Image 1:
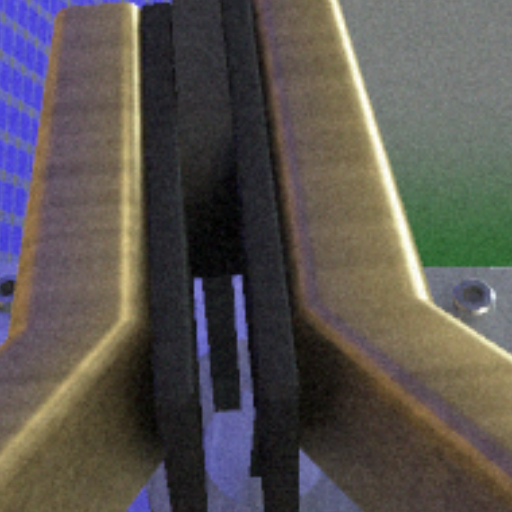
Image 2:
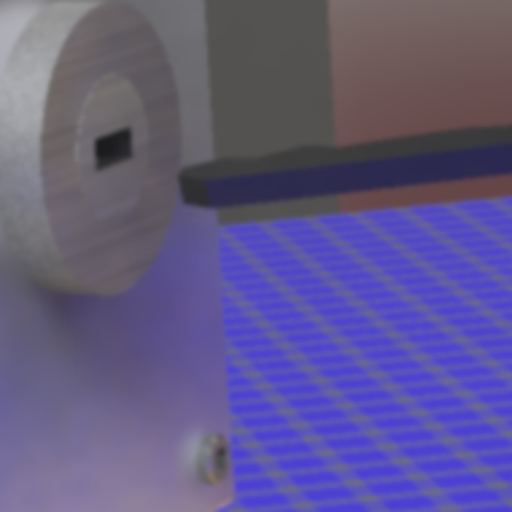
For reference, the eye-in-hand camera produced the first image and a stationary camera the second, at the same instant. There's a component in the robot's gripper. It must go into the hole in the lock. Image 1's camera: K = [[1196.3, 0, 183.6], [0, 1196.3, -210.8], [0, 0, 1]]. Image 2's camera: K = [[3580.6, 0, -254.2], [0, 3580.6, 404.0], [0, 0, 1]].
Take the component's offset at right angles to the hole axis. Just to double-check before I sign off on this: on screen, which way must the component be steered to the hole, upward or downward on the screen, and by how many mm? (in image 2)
Upward, 3.0 mm
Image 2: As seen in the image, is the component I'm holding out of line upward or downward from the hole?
downward
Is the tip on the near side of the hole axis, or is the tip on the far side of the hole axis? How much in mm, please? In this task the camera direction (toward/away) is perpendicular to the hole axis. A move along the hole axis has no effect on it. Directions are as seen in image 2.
0.6 mm to the far side
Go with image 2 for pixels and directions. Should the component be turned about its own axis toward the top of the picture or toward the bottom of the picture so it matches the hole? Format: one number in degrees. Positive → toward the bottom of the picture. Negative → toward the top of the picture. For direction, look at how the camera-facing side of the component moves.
-10
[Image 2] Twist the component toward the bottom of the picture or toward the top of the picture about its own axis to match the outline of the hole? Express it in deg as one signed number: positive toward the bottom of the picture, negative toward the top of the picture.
-10
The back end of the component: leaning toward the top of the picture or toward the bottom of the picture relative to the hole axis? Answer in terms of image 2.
Up
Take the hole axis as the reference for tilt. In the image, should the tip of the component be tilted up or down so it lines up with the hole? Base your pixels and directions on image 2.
up
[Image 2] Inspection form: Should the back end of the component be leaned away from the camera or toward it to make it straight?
The back end should be leaned 9° toward the camera.
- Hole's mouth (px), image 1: (266, 445)
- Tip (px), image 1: (227, 401)
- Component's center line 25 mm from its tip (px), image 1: (215, 256)
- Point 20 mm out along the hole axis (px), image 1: (241, 304)
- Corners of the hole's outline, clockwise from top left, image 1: (254, 413), (282, 414), (278, 478), (248, 477)
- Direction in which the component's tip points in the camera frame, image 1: [0.06, 0.79, 0.61]
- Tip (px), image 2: (183, 185)
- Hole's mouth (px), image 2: (113, 148)
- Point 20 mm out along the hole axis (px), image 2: (332, 151)
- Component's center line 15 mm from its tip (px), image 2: (358, 164)
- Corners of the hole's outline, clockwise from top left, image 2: (93, 139), (130, 125), (133, 158), (95, 172)
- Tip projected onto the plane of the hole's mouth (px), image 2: (115, 184)
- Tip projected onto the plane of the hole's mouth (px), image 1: (235, 443)
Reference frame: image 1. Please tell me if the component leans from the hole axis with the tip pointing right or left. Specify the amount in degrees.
3° left
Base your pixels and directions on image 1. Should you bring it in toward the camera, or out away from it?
In toward the camera
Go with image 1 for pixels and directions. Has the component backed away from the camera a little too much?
Yes
